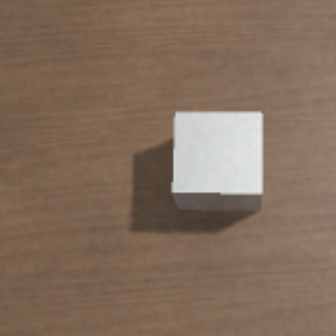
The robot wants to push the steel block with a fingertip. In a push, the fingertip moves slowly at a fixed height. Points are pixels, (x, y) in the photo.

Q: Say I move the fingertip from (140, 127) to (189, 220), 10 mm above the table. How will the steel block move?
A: It slides, and turns counterclockwise by about 25° (seen from above).
